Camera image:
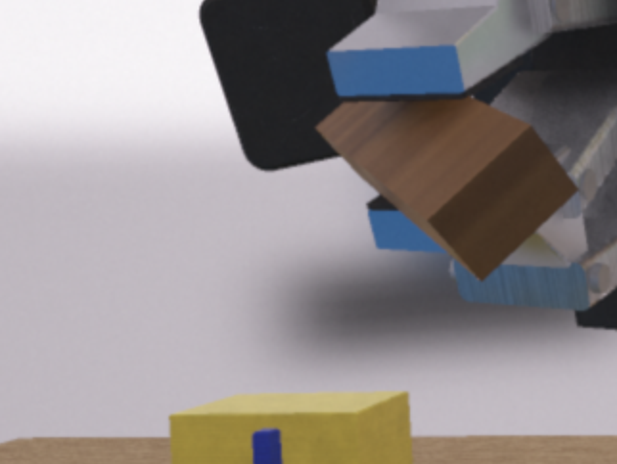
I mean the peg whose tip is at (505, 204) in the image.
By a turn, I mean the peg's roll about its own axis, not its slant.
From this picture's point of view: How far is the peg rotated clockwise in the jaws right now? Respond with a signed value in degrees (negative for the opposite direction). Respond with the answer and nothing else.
-27
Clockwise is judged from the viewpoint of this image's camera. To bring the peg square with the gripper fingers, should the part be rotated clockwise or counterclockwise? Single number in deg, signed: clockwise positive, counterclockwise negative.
27
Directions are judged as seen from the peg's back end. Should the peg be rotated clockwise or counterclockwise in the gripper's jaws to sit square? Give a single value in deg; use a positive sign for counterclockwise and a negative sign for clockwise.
27
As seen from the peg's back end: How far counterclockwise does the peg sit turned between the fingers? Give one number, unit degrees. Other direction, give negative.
-27
